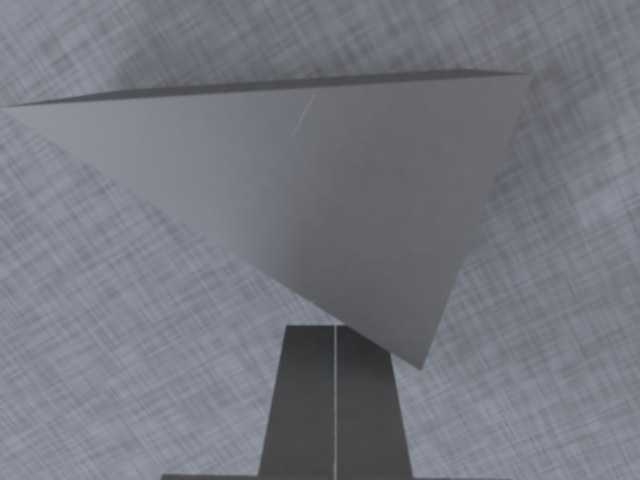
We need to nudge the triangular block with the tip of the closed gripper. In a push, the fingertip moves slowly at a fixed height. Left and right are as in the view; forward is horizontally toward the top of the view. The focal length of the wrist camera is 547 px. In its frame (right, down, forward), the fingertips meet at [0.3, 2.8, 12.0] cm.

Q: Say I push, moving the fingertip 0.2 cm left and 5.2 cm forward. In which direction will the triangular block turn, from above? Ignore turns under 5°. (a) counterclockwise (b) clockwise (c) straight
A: a
